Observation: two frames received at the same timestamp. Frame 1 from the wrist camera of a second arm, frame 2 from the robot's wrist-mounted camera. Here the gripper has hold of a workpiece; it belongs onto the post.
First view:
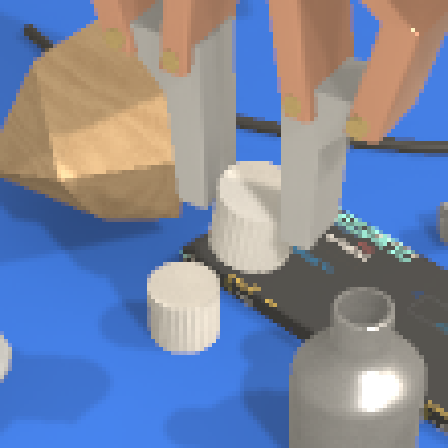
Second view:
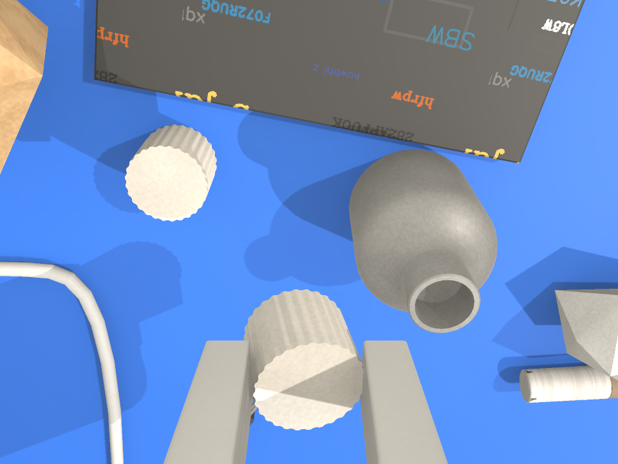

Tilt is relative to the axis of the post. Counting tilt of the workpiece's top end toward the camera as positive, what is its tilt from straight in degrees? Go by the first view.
6.0°
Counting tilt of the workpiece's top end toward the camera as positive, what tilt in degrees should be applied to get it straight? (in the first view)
-6.0°
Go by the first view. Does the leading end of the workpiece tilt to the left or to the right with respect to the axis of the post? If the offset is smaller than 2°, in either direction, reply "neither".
left
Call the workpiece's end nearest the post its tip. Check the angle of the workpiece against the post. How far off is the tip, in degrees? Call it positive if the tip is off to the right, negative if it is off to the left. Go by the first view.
-9.7°
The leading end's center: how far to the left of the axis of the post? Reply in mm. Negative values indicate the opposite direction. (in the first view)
+27.8
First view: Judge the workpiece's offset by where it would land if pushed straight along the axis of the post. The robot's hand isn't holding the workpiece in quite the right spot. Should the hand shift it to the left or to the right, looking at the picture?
It should shift it to the right.
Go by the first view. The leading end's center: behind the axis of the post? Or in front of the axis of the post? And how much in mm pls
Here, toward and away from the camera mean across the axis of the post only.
behind, 14.3 mm
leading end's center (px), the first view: (250, 242)
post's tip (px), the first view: (363, 307)
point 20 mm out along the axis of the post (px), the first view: (369, 238)
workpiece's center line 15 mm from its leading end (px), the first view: (260, 195)
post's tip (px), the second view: (444, 305)
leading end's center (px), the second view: (294, 331)
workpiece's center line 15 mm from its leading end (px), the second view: (309, 383)
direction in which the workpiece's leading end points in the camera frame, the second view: [-0.20, -0.47, 0.86]
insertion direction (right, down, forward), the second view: [0.00, -0.47, 0.88]
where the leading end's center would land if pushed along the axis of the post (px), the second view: (295, 311)
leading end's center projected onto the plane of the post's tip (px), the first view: (250, 265)
